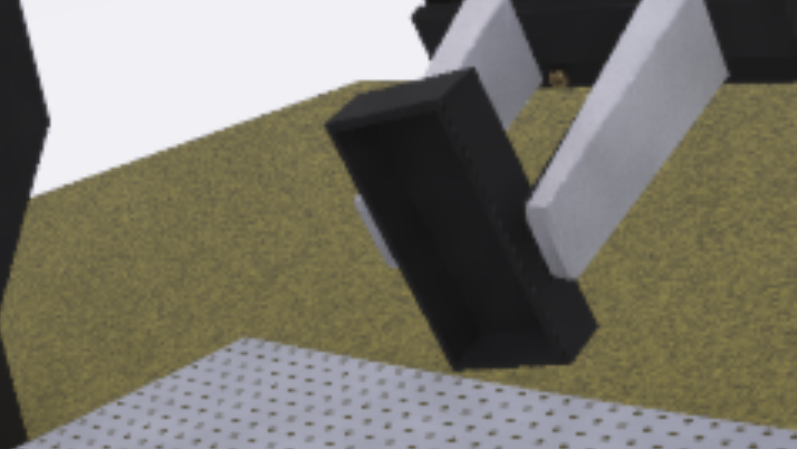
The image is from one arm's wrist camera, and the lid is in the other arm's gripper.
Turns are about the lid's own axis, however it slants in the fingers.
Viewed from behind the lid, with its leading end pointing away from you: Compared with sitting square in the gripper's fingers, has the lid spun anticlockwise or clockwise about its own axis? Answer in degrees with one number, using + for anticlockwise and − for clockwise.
-10
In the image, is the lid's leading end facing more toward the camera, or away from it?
toward
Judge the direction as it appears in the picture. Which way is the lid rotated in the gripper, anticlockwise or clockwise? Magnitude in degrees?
10° anticlockwise
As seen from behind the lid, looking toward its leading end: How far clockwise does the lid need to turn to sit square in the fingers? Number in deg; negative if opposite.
-10
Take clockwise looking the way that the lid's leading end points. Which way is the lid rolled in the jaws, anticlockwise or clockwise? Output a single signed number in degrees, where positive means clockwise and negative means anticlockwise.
10
